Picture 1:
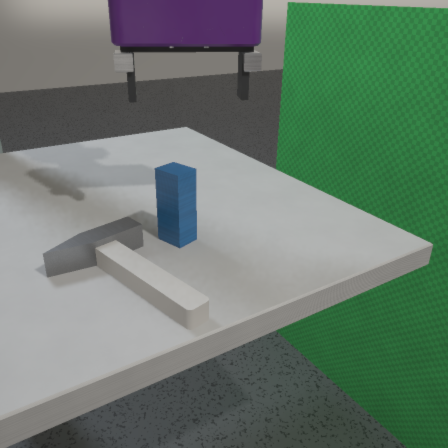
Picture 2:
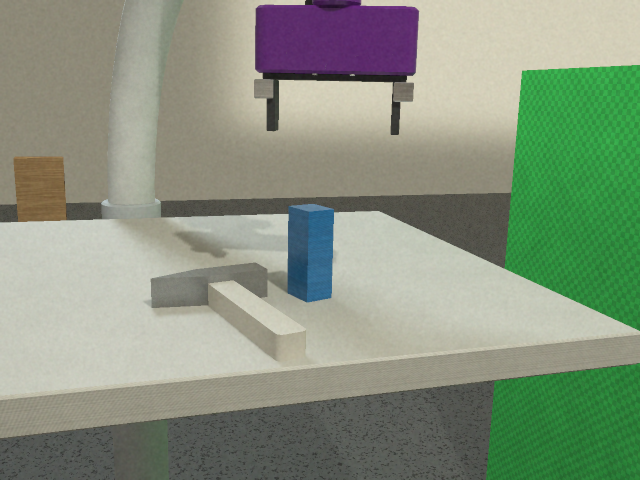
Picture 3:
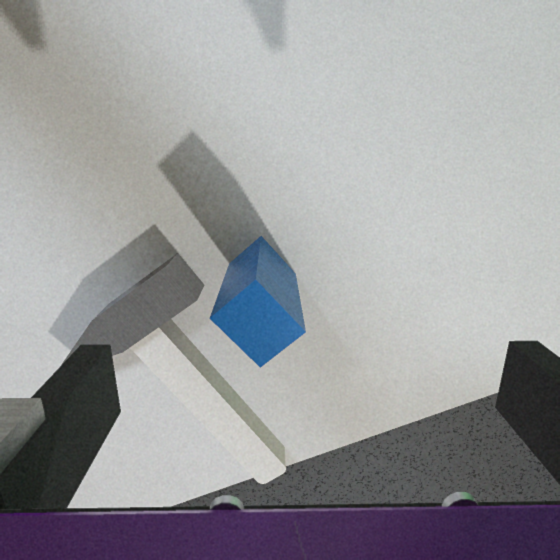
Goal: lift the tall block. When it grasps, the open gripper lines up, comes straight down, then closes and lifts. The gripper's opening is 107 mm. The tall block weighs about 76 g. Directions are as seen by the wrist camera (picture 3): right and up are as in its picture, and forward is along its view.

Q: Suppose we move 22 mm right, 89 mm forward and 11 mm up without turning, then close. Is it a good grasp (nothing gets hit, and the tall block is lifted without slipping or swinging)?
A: No.
